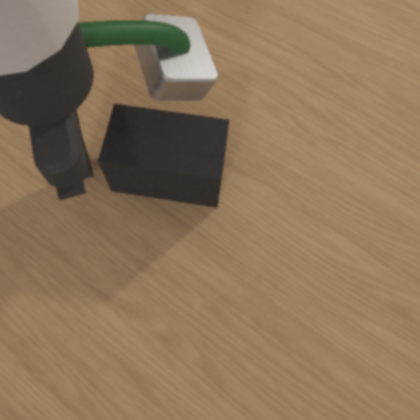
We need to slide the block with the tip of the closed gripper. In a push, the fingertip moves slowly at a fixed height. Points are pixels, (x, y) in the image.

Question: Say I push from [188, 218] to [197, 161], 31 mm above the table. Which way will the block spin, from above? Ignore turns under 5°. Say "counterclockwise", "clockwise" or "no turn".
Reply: counterclockwise
